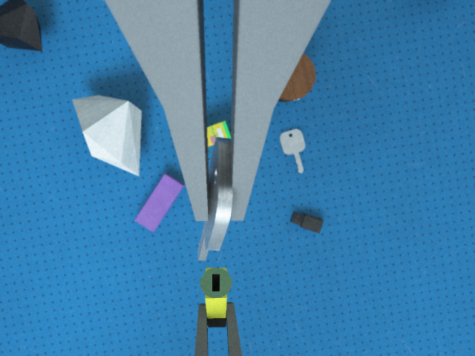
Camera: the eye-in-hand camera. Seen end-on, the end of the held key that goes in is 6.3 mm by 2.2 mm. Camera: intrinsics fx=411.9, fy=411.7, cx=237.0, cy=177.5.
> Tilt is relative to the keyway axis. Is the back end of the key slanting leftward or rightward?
It slants rightward.
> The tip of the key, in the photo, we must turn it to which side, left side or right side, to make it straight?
right
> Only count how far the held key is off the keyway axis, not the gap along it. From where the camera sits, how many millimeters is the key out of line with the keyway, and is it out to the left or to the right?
4.7 mm, to the left
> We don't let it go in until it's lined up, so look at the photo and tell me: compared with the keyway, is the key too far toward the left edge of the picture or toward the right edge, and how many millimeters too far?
Toward the left edge, 4.7 mm
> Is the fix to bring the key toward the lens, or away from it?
Away from the lens, 2.4 mm.
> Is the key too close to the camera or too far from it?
Too close
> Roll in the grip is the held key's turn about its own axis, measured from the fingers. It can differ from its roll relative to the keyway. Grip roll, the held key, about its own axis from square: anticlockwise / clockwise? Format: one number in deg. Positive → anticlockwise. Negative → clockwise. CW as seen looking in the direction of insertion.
0
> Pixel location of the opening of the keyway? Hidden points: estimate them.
(216, 282)
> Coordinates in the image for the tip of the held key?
(201, 255)
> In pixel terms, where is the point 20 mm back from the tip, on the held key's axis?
(209, 224)
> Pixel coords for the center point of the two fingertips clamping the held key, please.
(219, 202)
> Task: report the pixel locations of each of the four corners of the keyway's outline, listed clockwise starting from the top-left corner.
(212, 274), (219, 274), (219, 291), (212, 291)
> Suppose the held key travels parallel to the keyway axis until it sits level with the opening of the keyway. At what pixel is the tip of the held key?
(204, 289)
